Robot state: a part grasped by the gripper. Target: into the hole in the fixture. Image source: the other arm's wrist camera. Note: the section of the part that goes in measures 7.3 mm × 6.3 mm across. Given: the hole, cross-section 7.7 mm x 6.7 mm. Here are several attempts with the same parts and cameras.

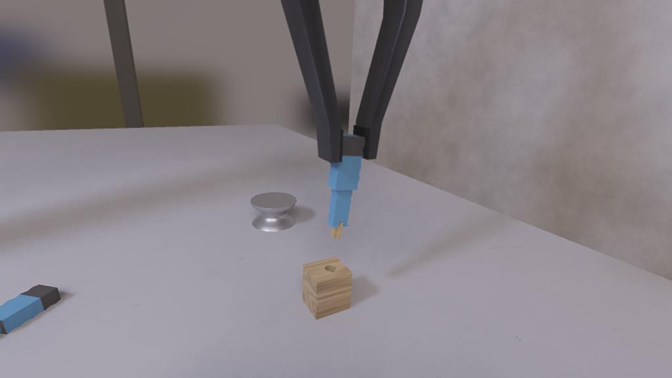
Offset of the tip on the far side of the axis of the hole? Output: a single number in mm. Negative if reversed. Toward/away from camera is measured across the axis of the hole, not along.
-2
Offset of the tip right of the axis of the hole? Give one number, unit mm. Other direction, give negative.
2

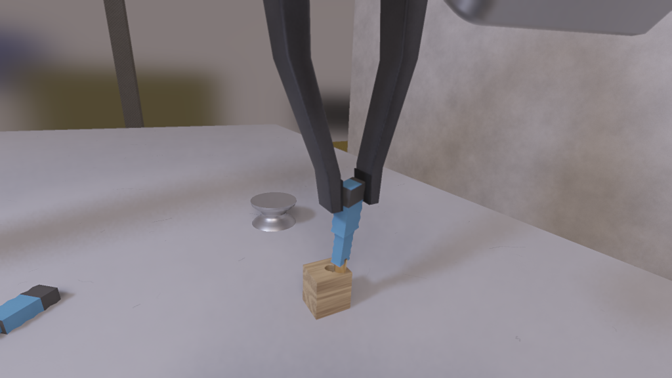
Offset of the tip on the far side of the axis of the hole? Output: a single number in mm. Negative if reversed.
-3
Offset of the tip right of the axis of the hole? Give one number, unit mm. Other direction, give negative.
5

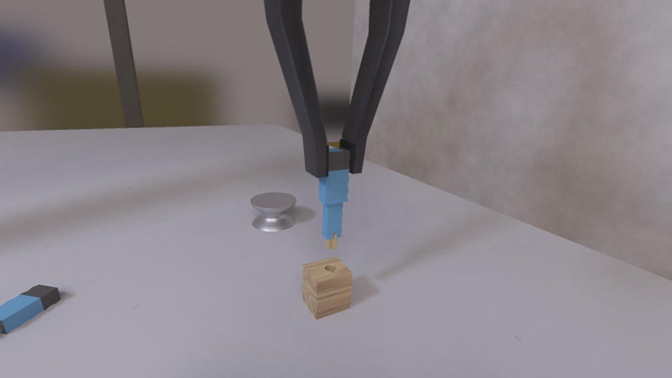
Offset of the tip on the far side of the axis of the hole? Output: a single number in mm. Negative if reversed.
0
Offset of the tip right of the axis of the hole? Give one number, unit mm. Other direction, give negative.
0

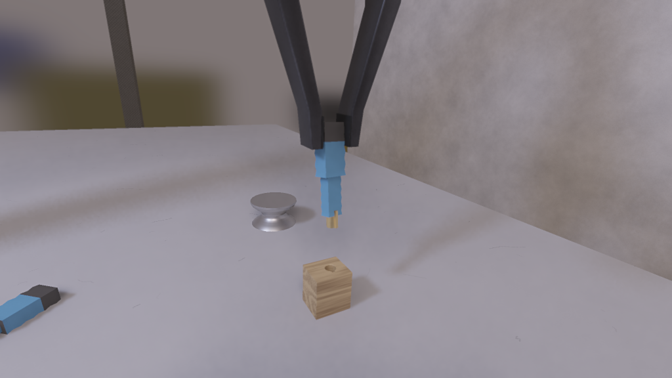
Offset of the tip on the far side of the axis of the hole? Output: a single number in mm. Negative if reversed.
-3

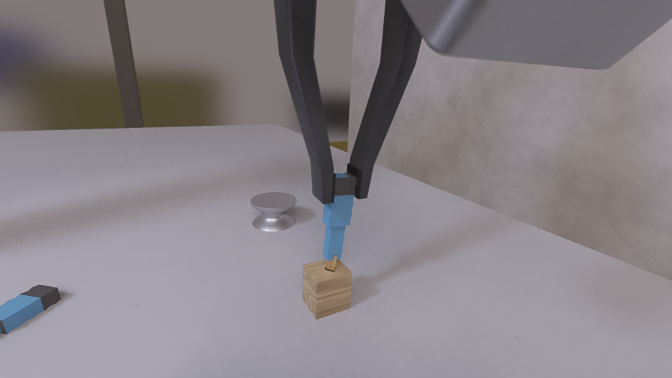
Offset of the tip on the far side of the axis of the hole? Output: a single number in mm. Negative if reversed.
0
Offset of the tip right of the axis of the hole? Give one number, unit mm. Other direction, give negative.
0

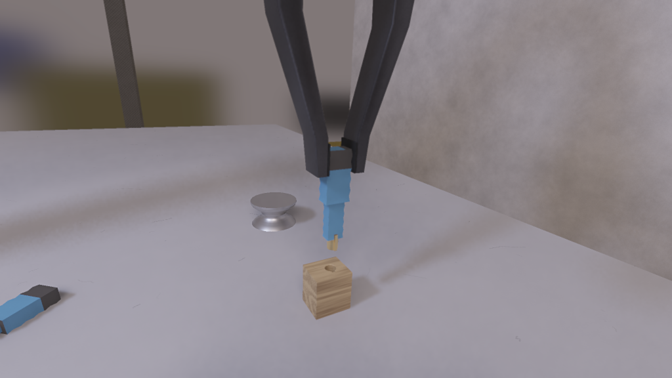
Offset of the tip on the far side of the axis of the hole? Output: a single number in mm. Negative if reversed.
-4
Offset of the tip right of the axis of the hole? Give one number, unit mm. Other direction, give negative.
1

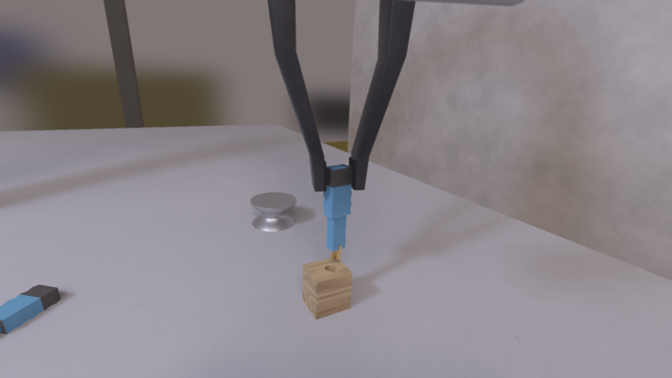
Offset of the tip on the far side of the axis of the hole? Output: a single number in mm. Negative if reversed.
7
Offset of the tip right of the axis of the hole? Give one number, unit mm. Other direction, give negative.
3
